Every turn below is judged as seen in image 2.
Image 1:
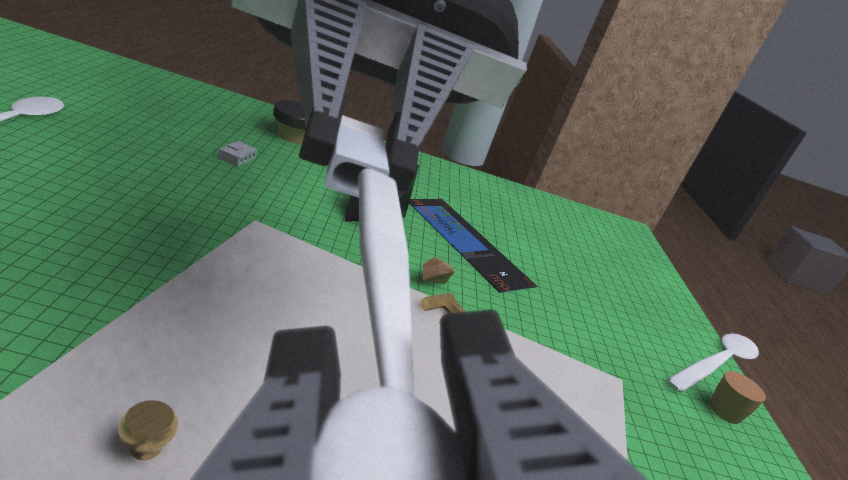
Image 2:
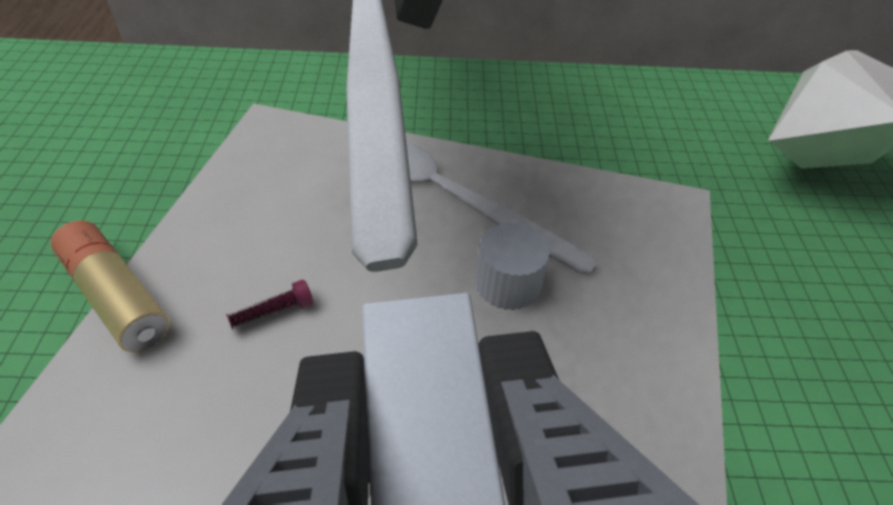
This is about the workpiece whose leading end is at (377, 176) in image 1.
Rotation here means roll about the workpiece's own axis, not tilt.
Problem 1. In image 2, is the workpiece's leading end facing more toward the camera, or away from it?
Toward

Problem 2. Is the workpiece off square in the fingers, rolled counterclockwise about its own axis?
Yes

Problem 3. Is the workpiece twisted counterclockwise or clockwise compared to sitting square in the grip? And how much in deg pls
Counterclockwise, 30°
